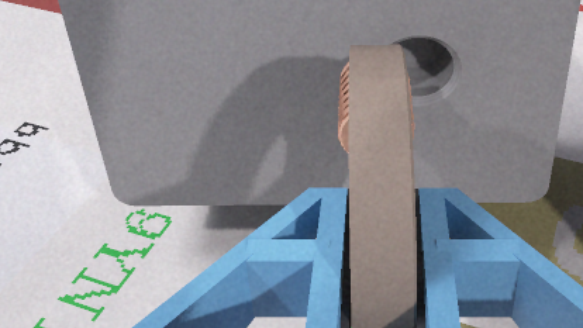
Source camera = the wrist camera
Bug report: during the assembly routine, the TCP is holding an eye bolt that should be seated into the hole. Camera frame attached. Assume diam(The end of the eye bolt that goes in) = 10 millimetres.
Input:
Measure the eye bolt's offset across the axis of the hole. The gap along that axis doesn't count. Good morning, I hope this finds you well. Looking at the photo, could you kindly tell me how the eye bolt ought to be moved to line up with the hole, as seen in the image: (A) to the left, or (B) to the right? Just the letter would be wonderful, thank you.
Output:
B
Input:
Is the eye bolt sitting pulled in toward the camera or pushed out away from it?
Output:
Pulled in toward the camera, 1 mm.
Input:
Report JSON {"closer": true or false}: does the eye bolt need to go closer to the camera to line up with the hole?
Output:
{"closer": false}
